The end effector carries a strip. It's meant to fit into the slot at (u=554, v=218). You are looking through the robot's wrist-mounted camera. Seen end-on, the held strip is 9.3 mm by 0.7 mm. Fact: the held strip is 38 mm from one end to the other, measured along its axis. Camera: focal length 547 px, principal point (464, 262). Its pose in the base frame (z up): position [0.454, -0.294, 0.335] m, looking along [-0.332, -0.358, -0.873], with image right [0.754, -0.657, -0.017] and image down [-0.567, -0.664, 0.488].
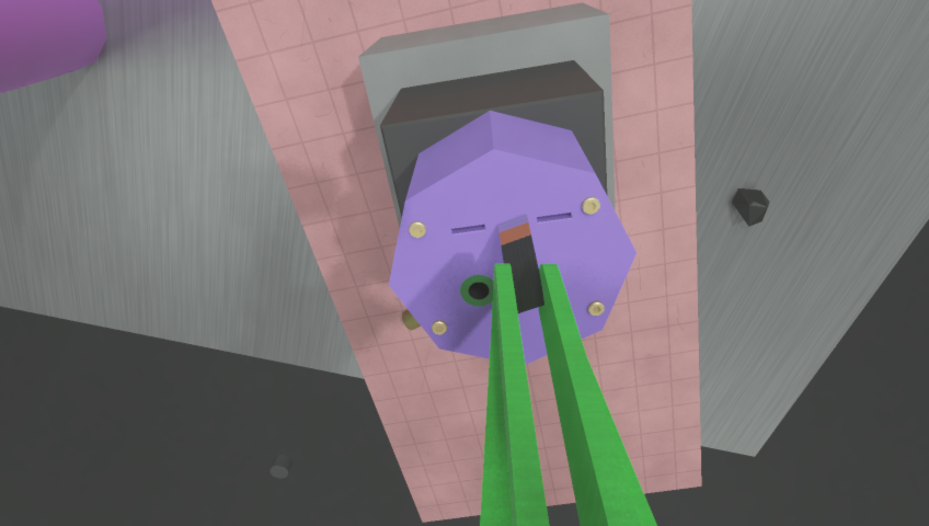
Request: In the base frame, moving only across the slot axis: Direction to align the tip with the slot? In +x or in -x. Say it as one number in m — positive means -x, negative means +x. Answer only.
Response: -0.0098
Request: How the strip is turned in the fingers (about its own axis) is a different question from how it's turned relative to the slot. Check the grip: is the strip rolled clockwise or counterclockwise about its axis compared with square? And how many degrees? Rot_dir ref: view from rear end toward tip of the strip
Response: 24° counterclockwise
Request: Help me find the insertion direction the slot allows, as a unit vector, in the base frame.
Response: [0.00, 0.00, -1.00]
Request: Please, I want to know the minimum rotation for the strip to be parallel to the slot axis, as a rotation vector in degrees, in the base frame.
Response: [-11, 5, 0]
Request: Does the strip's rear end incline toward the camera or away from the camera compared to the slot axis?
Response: Away
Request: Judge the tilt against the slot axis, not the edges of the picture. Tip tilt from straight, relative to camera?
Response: 12° toward the camera.
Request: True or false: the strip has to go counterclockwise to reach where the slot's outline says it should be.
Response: False.
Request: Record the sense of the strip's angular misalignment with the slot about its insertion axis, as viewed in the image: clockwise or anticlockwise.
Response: anticlockwise
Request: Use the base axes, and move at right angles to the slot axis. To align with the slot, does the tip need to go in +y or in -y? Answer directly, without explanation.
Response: -y
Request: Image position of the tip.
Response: (512, 220)
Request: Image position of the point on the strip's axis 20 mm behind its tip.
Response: (520, 263)
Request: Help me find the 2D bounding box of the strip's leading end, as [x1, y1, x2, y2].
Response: [497, 213, 527, 226]
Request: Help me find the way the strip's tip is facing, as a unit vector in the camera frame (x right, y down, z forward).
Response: [-0.04, -0.65, 0.76]
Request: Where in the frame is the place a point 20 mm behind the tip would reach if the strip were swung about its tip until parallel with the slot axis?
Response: (516, 251)
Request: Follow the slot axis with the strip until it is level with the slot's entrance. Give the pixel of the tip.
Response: (512, 218)
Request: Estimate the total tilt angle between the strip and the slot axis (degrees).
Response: 12
